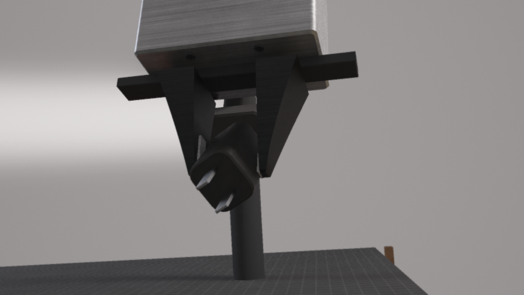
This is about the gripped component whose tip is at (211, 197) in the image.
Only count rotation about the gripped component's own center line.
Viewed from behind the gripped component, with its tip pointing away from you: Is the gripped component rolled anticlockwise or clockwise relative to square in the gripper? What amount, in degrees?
clockwise, 30°
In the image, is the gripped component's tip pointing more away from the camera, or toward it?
toward
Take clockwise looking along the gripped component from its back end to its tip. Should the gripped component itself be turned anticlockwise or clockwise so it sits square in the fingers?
anticlockwise
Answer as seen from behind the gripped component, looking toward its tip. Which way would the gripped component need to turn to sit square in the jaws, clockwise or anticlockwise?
anticlockwise
